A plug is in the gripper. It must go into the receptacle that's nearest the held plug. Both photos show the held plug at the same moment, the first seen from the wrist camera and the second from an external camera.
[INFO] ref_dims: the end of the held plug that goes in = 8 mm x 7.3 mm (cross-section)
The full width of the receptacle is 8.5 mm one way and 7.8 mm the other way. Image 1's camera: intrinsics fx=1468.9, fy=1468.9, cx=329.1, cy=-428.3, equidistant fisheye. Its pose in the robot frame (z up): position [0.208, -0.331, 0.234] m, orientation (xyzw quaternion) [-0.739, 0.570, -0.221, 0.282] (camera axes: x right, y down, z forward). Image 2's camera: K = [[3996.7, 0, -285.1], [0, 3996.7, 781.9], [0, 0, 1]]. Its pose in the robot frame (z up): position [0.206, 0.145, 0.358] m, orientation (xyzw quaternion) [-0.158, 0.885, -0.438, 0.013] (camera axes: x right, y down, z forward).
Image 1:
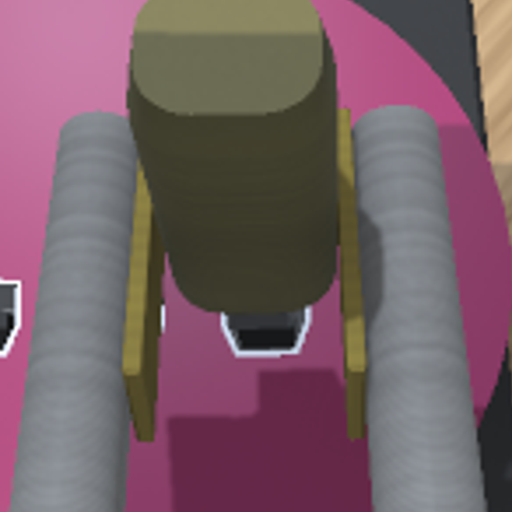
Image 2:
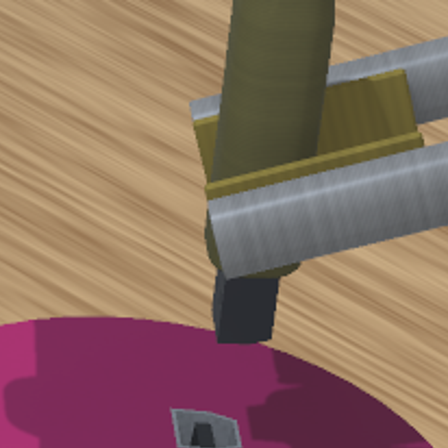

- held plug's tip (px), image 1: (260, 295)
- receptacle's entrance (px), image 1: (265, 316)
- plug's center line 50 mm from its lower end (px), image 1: (229, 66)
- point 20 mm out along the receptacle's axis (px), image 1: (258, 271)
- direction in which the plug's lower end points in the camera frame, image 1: [0.00, 0.73, 0.68]
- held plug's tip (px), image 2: (241, 329)
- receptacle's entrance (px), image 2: (206, 431)
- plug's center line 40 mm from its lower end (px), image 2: (277, 57)
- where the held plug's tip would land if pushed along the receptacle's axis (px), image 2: (217, 432)
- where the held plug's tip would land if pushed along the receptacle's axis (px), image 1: (265, 329)

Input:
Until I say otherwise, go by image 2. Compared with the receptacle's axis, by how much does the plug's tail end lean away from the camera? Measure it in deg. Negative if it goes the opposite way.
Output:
-1

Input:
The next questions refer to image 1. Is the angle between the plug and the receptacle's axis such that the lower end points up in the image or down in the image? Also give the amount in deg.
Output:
down, 5°
